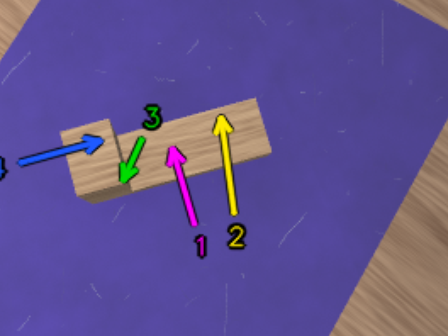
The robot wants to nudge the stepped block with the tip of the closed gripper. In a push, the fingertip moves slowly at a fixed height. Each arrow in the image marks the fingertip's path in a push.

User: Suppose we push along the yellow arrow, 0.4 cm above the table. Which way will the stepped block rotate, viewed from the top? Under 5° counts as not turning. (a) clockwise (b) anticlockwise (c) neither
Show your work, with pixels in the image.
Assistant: The push goes from (234, 213) to (221, 118).
In the image, it goes mostly up.
The center of mass is at (143, 156). Projected to the push's height, it's at (144, 160).
The push's line passes right of the center of mass.
Pushing up, right of the center of mass, turns it counterclockwise.
Answer: b
